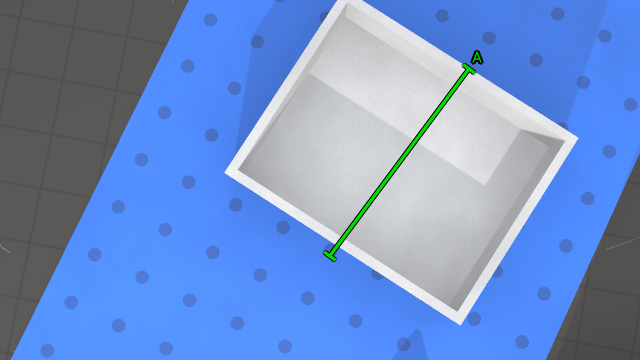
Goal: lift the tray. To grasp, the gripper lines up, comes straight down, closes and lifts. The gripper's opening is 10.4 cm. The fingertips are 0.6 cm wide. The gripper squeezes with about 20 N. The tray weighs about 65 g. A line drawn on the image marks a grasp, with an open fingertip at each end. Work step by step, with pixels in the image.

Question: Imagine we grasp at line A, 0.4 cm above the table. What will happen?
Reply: Open fingertips: (329, 255) and (469, 68)
Way in: clear.
The fingers overlap it by 2.4 cm from their tips.
Width at the pads: 9.2 cm
Once gripped, the pads press on it head-on.
Weight: about 65 g
Center of mass: (397, 159), 0.2 cm horizontally from the middle of where it's gripped
The pads can hold that.
Answer: It's held firmly, and lifts cleanly.
